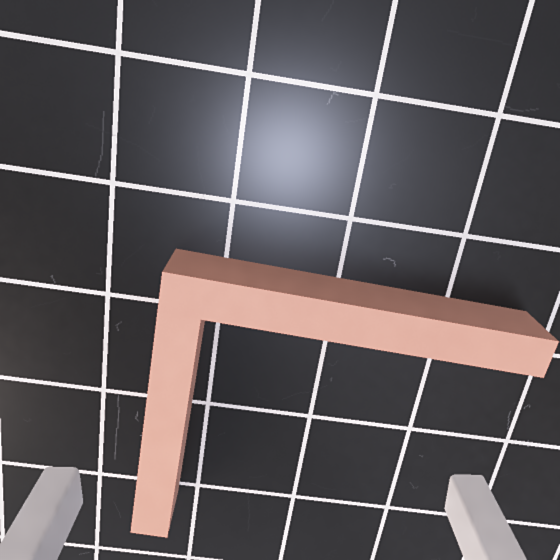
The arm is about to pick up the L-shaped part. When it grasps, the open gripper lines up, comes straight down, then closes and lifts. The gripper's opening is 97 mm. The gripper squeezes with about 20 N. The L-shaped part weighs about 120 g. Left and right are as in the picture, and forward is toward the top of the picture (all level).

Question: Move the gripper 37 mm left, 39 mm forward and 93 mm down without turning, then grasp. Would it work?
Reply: No

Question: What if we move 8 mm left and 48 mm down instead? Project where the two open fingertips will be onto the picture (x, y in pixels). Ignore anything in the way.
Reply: (104, 387) and (382, 393)
